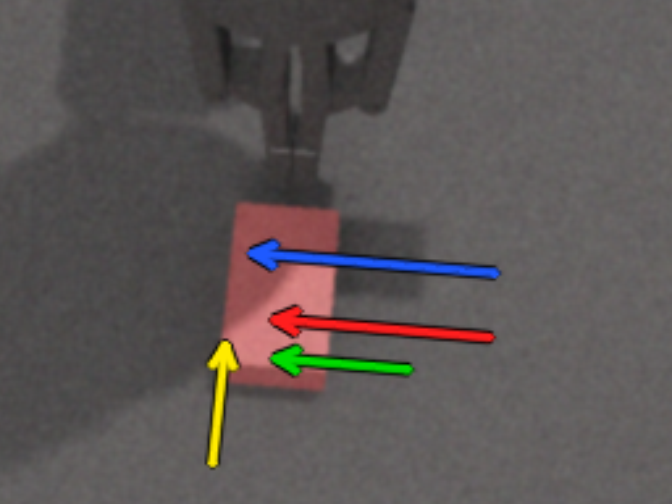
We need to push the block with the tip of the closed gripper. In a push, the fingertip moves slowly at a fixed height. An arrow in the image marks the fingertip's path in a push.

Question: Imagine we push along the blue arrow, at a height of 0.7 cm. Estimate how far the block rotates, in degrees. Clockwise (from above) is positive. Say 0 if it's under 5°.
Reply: -48
